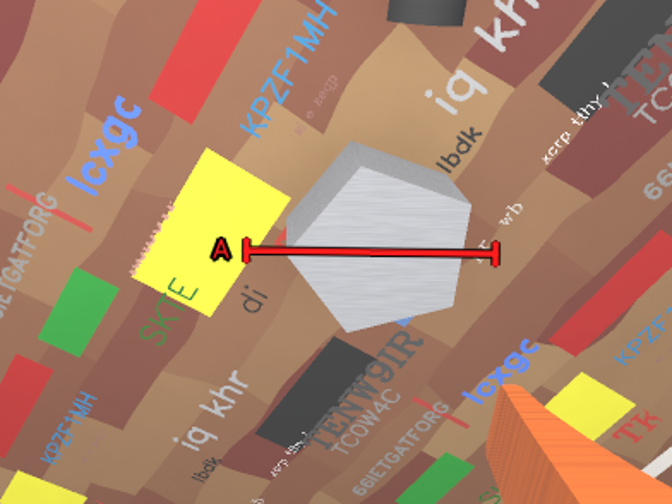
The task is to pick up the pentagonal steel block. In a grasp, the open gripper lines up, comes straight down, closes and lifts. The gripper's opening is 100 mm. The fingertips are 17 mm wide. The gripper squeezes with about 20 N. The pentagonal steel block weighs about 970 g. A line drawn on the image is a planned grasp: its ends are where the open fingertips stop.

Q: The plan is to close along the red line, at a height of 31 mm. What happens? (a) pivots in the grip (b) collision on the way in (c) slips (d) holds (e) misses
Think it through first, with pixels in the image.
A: Open fingertips: [246, 250] and [495, 253]
Way in: clear.
The fingers overlap it by 4 mm from their tips.
Width at the pads: 69 mm
Once gripped, the pads press on it head-on.
Weight: about 970 g
Center of mass: [376, 237], 2 mm horizontally from the middle of where it's gripped
The pads can hold that.
Answer: d
